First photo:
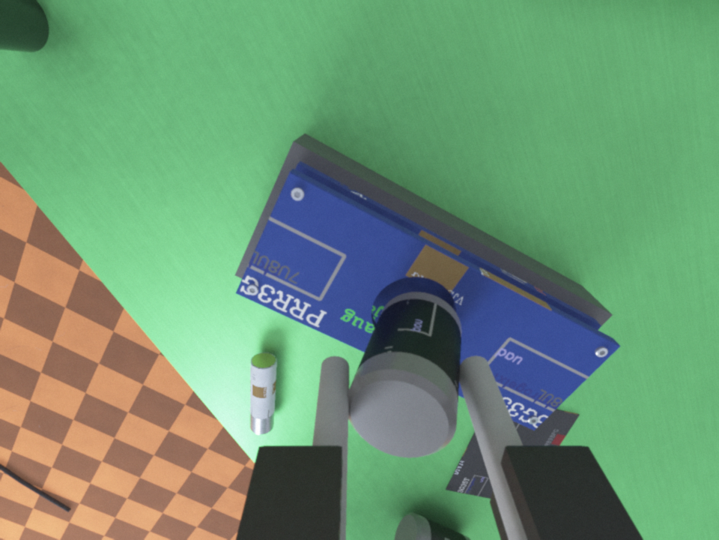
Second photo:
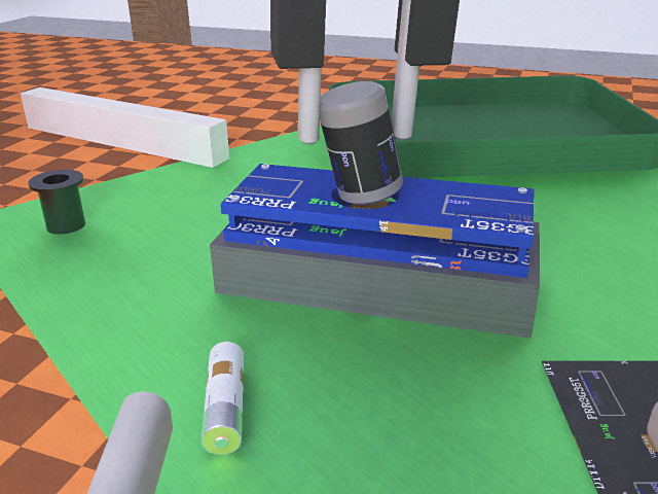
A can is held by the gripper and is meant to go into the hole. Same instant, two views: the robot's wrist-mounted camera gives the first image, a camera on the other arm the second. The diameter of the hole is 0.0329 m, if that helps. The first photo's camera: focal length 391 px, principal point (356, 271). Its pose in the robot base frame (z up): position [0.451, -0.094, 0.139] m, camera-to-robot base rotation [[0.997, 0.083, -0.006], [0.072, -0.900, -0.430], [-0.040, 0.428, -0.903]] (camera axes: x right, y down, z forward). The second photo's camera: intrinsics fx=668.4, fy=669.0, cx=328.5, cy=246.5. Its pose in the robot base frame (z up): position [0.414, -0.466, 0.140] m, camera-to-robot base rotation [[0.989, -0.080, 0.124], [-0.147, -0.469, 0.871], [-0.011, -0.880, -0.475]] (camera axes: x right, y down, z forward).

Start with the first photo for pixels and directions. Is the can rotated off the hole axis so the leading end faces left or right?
Right

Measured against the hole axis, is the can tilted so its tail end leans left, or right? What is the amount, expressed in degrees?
Left, 13 degrees

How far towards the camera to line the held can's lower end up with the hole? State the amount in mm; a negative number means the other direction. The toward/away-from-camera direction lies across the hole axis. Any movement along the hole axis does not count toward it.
3

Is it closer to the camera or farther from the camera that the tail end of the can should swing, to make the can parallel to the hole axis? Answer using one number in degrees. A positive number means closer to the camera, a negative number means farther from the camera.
-3

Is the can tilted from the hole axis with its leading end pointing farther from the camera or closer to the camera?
Farther

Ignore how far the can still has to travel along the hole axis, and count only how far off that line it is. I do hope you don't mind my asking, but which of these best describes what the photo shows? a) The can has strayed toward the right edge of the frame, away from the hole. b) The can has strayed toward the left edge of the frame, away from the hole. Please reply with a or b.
a

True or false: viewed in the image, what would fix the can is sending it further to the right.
False
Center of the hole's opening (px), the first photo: (413, 314)
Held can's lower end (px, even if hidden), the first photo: (419, 326)
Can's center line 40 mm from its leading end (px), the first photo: (403, 397)
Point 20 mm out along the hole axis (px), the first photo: (418, 345)
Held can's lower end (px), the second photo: (371, 190)
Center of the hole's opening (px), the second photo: (365, 194)
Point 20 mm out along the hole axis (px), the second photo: (365, 155)
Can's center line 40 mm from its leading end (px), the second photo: (353, 112)
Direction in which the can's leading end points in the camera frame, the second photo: [0.23, 0.84, 0.50]
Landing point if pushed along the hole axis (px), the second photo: (371, 196)
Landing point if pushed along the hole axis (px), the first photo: (418, 321)

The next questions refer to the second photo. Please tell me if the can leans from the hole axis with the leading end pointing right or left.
Right

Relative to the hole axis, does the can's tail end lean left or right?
Left
